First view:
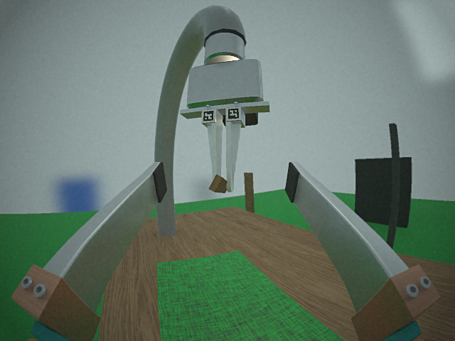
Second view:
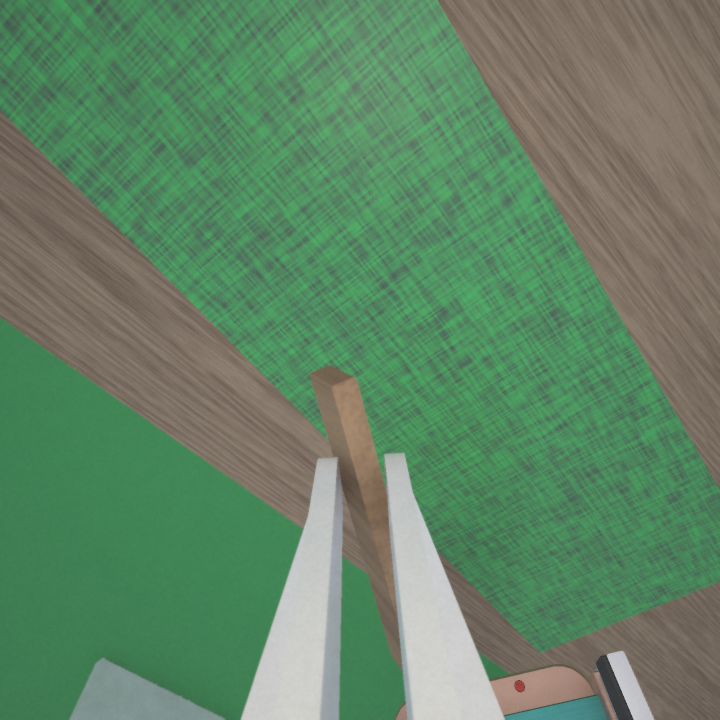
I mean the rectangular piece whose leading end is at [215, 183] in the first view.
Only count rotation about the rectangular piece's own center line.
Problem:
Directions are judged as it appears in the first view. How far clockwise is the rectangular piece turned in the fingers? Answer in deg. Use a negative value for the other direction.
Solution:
26
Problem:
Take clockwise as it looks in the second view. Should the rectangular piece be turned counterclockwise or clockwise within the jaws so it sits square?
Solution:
clockwise
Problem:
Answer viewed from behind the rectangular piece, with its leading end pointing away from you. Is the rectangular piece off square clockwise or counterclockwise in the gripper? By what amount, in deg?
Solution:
26 degrees counterclockwise
